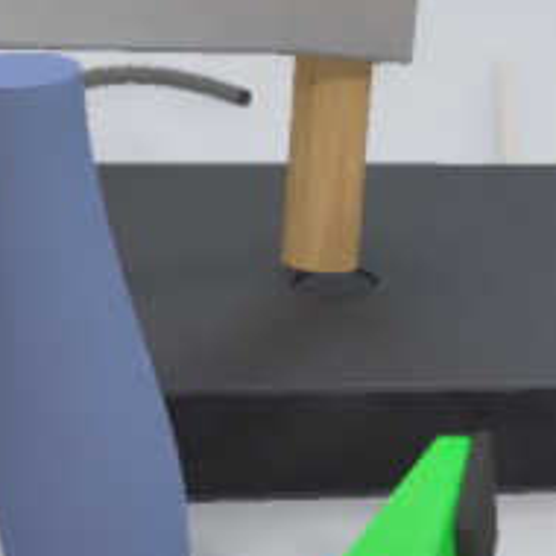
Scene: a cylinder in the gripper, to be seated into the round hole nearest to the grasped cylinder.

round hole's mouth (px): [335, 282]
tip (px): [319, 263]
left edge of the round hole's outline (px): [292, 283]
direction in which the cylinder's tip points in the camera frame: [-0.13, 0.93, 0.34]
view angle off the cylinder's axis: 77.6°
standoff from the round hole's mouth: 1.9 mm
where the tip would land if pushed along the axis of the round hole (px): [319, 272]

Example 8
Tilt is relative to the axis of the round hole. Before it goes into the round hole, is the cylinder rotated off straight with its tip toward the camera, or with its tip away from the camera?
It's rotated with its tip toward the camera.

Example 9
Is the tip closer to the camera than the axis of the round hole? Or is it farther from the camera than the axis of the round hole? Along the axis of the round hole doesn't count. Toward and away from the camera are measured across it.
farther

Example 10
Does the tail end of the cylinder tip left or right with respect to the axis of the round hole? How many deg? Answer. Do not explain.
6.6° right

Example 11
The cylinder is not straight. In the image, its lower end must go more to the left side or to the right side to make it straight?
right
